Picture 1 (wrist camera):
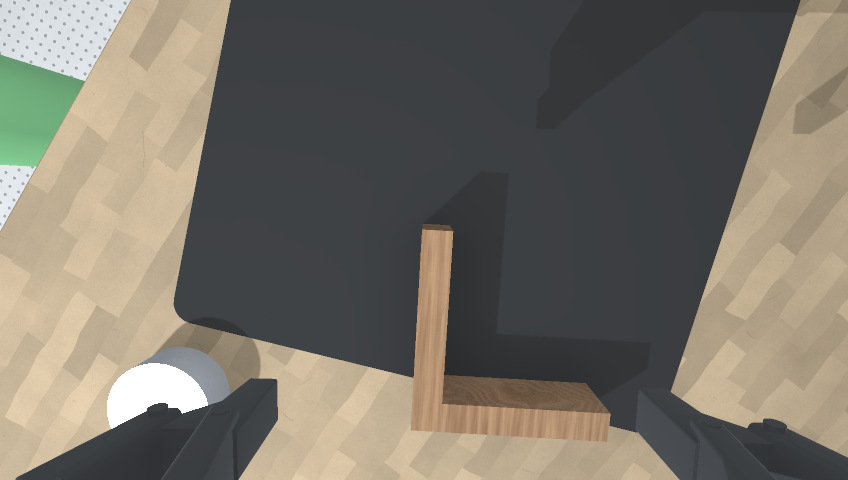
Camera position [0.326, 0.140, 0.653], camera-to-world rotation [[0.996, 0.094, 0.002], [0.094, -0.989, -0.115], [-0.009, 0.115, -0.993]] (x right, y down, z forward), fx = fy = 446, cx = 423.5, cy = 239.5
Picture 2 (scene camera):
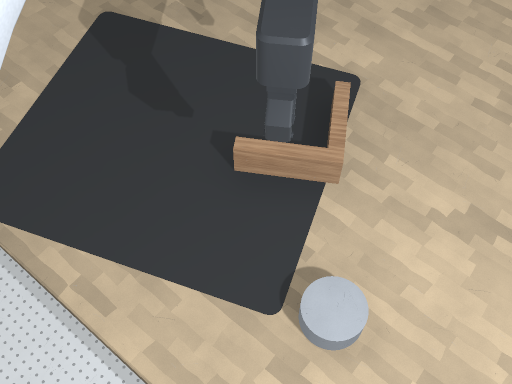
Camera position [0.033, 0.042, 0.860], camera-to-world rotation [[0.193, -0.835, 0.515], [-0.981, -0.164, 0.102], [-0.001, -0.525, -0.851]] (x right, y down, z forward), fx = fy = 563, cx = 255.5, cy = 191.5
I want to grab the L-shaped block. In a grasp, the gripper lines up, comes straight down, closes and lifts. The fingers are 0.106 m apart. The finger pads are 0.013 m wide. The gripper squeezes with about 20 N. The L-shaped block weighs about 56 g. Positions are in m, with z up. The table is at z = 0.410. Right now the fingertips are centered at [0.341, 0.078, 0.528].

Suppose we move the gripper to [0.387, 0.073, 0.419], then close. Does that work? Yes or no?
No

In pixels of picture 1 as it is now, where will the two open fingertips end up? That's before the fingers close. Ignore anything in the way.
[429, 321] and [625, 326]

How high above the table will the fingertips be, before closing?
0.009 m

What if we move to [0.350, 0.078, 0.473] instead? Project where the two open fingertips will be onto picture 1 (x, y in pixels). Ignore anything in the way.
[342, 340] and [596, 346]

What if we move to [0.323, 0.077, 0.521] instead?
[228, 387] and [570, 395]

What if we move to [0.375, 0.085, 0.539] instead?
[393, 405] and [788, 415]

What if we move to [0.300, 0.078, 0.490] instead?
[203, 342] and [481, 349]

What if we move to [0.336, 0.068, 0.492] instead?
[293, 379] and [574, 386]

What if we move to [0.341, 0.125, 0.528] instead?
[287, 241] and [662, 250]
